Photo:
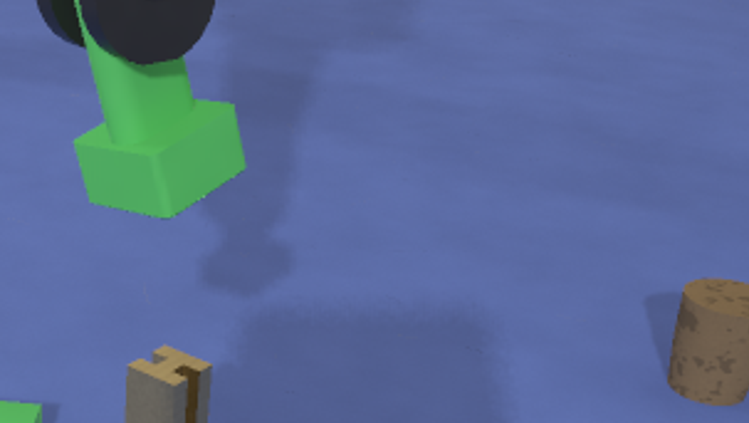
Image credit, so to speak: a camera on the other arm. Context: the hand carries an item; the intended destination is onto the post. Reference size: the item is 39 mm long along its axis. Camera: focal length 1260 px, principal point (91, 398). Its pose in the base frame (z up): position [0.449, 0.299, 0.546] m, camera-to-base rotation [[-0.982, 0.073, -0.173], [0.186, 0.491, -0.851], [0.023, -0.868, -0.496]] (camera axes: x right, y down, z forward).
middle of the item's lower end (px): (167, 185)
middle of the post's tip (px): (169, 364)
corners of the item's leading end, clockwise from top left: (86, 203), (166, 153), (250, 167), (169, 221)
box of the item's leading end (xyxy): [86, 153, 250, 221]
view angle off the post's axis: 62°
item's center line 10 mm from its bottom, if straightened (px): (171, 117)
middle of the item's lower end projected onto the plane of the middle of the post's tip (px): (157, 362)
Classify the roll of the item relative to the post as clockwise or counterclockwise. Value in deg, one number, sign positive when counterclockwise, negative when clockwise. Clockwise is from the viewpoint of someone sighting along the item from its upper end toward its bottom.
-6
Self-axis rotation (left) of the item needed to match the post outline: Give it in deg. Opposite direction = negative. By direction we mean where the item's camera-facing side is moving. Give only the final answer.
-6
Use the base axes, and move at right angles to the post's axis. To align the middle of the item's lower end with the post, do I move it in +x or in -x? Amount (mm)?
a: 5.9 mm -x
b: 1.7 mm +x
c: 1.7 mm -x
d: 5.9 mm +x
c
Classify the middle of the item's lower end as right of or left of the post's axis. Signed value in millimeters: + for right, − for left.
-1.9
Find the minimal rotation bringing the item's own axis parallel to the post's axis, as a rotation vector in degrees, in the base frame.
[0, -16, 0]
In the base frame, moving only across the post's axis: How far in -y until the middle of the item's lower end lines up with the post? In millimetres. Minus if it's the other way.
-1.0
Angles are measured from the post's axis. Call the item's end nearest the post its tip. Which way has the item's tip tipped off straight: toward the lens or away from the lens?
Away from the lens, by 4°.
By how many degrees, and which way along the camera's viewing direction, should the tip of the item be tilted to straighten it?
4° toward the camera
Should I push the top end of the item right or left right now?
Right
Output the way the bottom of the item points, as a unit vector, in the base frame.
[-0.27, 0.01, -0.96]
